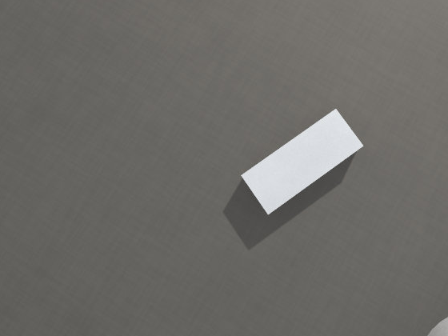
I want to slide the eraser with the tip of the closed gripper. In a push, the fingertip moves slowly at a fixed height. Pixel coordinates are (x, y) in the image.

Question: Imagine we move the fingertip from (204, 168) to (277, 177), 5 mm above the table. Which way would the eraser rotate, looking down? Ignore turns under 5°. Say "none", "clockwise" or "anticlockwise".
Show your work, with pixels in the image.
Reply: In the image, it goes mostly right.
The center of mass is at (301, 161).
The push's line passes below the center of mass.
Pushing right, below the center of mass, turns it counterclockwise.
Answer: anticlockwise
